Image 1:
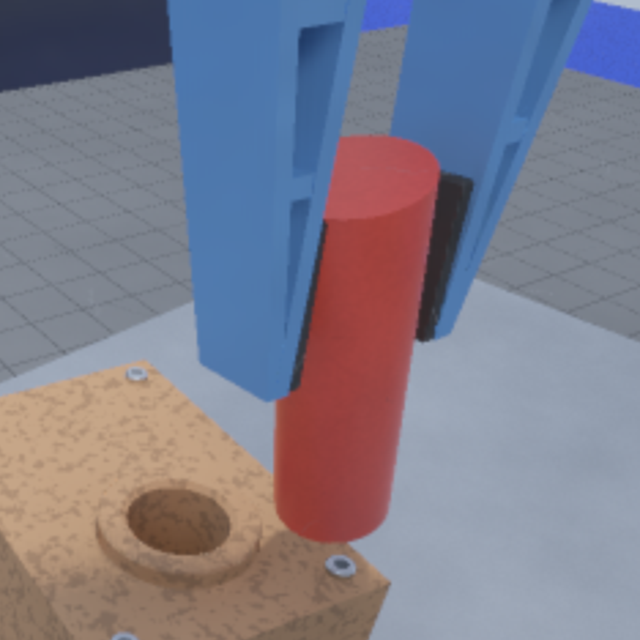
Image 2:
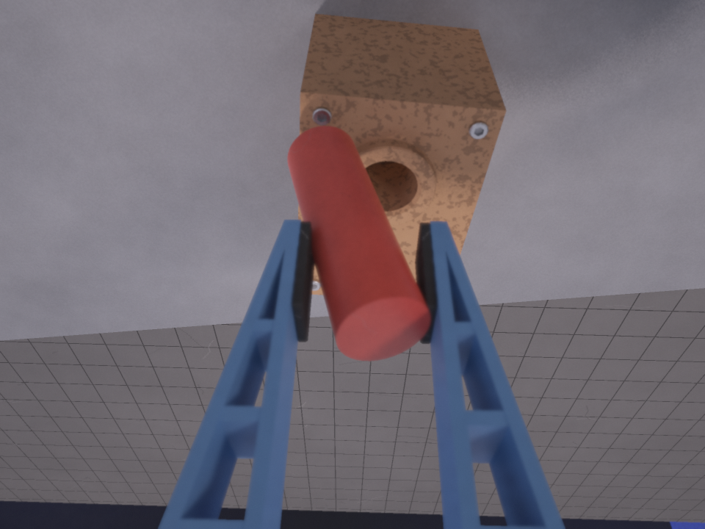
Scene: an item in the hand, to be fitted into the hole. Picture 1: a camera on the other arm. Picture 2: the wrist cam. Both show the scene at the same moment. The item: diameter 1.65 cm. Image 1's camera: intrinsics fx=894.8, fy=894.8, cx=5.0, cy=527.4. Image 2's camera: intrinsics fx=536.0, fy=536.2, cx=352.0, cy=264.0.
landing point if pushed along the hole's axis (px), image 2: (323, 140)
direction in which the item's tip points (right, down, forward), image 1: [0.22, 0.63, 0.74]
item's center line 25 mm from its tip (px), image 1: (340, 376)
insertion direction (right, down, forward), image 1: [0.00, 0.75, 0.67]

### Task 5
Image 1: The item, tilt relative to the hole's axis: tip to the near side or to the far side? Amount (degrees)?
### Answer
12° to the far side

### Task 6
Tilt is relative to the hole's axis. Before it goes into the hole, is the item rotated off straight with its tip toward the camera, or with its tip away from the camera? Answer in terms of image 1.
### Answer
It's rotated with its tip away from the camera.

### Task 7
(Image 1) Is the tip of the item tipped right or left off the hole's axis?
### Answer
right

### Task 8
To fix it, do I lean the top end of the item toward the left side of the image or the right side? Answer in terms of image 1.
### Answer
Right side
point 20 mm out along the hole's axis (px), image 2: (388, 240)
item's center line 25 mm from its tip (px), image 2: (345, 223)
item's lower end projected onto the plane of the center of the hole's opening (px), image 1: (319, 536)

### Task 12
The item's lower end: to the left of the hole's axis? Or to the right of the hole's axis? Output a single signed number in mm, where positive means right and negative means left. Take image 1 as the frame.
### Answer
21.8
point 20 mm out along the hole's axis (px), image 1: (196, 412)
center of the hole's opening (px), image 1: (179, 515)
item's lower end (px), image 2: (322, 157)
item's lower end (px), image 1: (330, 500)
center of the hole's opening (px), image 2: (386, 189)

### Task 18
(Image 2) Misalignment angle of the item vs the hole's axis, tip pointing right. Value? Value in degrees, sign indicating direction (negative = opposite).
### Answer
-15

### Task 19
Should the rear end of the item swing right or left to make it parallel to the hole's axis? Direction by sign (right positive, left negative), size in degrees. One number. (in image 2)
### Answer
-15

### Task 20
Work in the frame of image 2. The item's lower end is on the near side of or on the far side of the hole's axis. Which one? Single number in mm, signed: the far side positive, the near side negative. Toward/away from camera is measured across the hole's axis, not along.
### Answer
-14.6

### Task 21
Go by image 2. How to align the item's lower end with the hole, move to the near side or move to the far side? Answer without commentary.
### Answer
far side
